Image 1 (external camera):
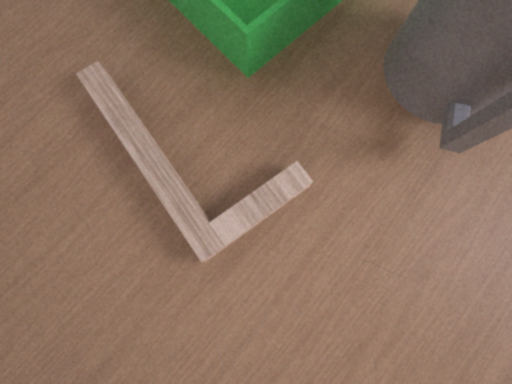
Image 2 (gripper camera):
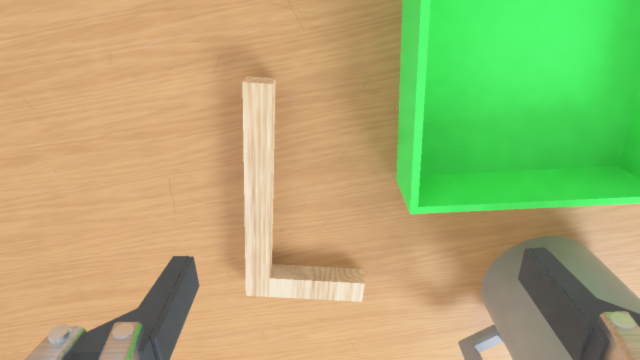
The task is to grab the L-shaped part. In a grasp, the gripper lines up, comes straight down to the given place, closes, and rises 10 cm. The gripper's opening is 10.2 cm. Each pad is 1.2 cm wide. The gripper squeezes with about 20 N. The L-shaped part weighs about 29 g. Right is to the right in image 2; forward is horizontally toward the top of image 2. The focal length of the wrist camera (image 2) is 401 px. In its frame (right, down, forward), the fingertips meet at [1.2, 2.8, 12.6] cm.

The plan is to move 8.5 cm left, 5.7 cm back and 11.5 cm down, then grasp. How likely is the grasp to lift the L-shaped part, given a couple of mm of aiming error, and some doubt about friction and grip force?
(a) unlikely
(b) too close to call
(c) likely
c

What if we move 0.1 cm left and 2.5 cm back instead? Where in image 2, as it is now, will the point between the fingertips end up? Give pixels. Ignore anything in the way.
[350, 325]

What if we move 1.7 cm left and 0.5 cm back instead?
[305, 280]

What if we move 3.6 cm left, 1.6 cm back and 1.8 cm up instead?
[237, 349]
